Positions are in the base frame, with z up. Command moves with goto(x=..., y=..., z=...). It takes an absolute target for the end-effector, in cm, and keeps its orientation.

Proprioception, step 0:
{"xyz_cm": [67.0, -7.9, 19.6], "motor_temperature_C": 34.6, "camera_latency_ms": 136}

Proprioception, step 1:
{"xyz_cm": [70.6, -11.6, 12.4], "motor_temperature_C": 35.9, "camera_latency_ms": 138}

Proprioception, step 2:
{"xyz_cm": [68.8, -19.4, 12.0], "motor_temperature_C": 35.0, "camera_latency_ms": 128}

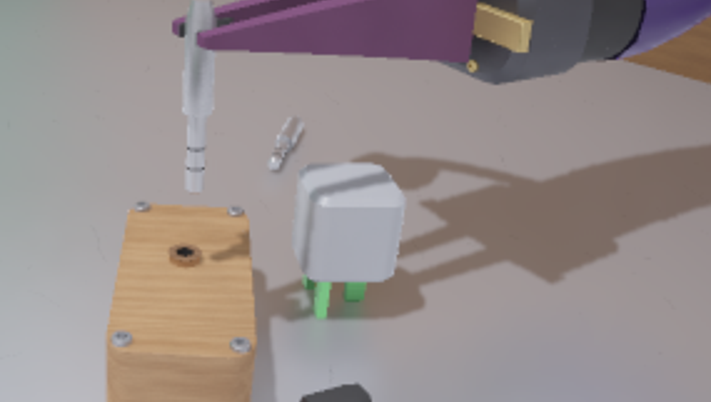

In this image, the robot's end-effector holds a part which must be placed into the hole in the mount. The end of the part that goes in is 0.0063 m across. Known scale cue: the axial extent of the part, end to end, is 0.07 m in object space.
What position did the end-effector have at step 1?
[70.6, -11.6, 12.4]

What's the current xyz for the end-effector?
[68.8, -19.4, 12.0]

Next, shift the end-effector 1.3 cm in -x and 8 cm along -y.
goto(x=67.5, y=-27.4, z=12.0)
